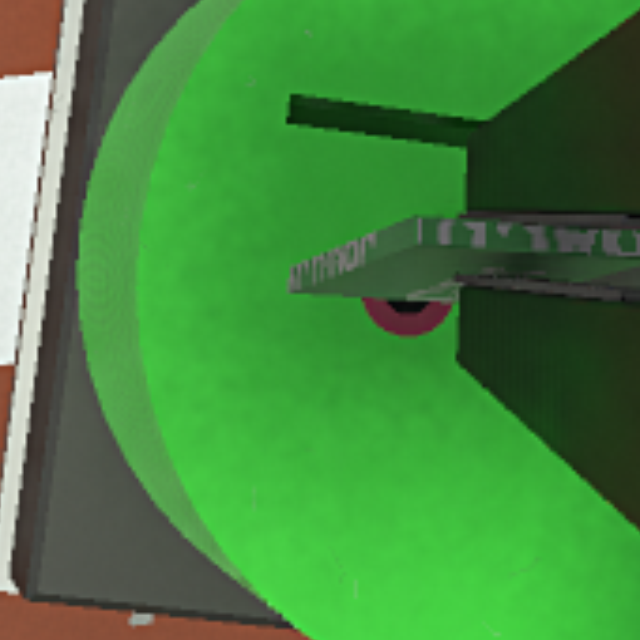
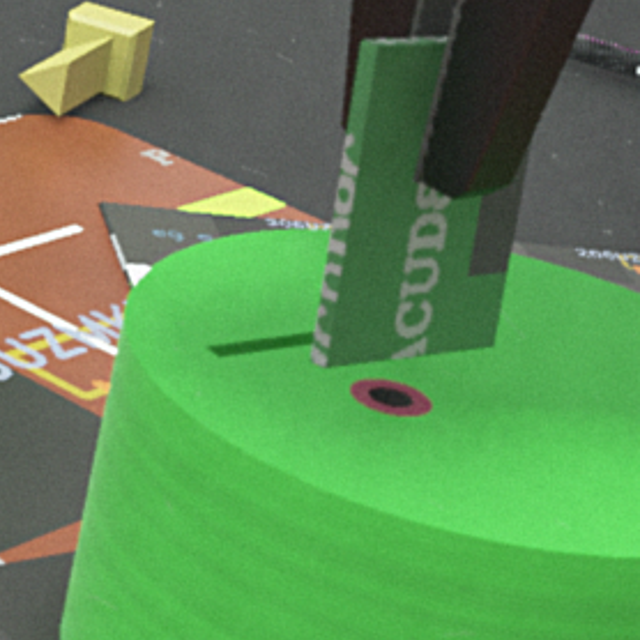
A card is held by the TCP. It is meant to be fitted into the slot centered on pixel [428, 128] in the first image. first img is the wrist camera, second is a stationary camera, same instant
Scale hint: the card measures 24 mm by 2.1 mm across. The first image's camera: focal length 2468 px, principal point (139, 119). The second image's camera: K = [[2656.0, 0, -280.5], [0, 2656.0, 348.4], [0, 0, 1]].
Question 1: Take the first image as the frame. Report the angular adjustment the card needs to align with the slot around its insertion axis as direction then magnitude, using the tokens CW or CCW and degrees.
CW 4
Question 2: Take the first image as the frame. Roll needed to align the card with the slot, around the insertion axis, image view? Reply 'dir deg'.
cw 4
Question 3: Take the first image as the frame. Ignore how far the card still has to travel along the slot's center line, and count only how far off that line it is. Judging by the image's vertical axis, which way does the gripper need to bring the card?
Up
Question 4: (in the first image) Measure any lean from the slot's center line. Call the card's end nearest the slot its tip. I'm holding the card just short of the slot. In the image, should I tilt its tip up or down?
Up
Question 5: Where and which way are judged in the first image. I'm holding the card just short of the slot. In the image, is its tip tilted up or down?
Down
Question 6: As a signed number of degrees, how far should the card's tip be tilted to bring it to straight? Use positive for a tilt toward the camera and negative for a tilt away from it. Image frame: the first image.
-4°
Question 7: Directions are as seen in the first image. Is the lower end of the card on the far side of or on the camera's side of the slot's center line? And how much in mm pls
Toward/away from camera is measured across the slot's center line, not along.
1.4 mm to the camera's side
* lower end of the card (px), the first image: (427, 289)
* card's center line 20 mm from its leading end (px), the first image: (515, 260)
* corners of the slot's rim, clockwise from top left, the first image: (290, 93), (567, 132), (563, 162), (286, 123)
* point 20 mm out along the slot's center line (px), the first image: (497, 119)
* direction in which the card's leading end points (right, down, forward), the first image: [-0.22, 0.17, 0.96]
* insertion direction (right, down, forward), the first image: [-0.15, 0.04, 0.99]
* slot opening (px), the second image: (305, 339)
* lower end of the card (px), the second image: (403, 355)
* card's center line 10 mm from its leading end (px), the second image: (420, 258)
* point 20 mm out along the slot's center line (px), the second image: (346, 161)
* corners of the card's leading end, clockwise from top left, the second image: (309, 362), (478, 341), (494, 347), (324, 369)
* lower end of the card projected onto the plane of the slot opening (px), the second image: (393, 396)
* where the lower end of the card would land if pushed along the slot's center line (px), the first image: (413, 287)
